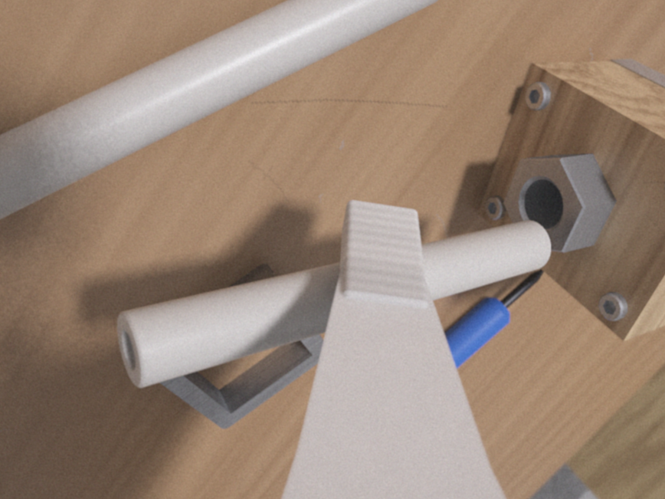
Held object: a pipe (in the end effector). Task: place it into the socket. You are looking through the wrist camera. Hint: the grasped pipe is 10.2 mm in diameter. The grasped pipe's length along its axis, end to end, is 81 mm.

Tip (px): (530, 245)
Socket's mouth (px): (540, 205)
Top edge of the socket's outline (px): (535, 180)
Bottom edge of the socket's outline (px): (545, 229)
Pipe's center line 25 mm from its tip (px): (440, 268)
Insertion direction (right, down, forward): [0.85, -0.18, 0.50]
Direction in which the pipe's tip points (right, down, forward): [0.81, -0.19, 0.56]
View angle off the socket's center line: 43°
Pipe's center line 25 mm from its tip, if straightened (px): (433, 267)
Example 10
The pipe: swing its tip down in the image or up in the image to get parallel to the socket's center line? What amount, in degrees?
1° down
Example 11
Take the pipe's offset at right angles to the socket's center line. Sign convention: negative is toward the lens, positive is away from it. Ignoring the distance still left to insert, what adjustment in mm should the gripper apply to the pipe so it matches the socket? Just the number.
1.4
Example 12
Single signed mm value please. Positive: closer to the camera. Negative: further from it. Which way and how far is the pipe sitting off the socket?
1.4
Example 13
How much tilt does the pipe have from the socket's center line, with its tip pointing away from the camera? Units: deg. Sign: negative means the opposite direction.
4
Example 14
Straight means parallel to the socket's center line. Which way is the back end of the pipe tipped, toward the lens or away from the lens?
Toward the lens
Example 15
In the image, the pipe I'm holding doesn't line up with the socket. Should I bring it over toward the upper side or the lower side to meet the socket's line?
upper
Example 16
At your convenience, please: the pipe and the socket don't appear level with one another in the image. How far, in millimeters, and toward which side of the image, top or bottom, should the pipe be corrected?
Toward the top, 7.7 mm
